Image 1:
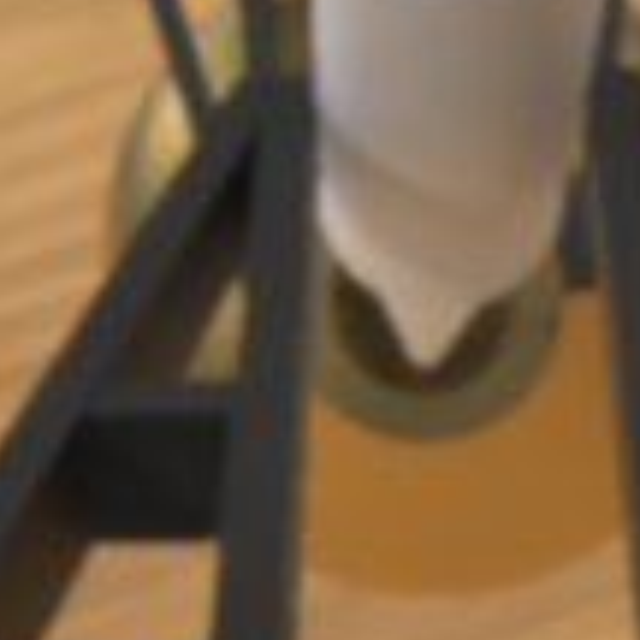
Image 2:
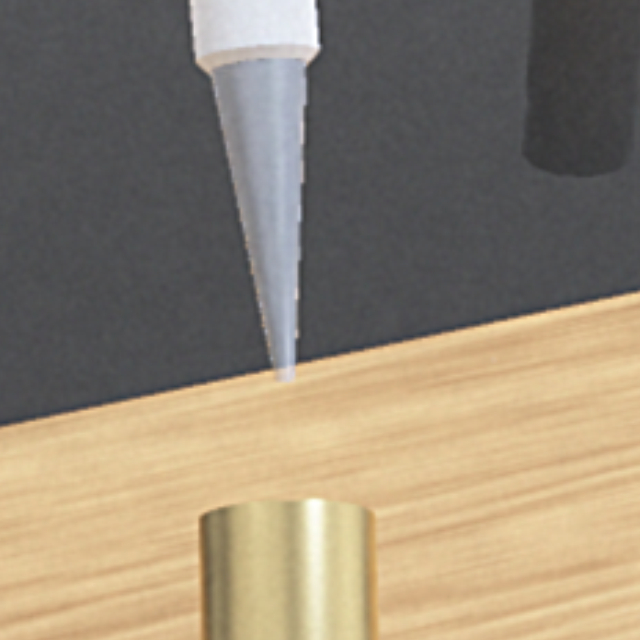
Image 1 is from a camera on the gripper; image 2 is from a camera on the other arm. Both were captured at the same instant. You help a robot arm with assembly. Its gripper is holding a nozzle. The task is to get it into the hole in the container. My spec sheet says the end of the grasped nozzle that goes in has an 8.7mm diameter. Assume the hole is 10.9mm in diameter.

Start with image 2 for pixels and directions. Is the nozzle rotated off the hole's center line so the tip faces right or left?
right

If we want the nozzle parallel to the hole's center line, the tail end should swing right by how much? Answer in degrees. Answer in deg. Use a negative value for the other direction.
4

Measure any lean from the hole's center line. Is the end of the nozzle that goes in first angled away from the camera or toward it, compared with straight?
away

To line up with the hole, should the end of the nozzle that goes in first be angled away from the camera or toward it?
toward

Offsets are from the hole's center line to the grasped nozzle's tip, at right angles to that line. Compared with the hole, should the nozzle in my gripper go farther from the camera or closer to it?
It should go closer to the camera.

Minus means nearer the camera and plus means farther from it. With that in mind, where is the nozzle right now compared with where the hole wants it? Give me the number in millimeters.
+2 mm
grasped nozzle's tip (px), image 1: (425, 348)
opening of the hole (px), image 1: (423, 299)
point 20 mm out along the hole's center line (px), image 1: (420, 321)
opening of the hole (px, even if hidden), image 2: (287, 518)
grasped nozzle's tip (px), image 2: (285, 381)
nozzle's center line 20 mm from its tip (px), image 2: (266, 162)
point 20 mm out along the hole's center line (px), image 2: (283, 307)
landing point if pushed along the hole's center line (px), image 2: (287, 522)
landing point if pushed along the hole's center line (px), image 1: (427, 332)

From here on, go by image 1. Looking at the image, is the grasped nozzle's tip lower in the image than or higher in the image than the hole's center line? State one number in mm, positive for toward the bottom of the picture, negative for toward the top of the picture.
2
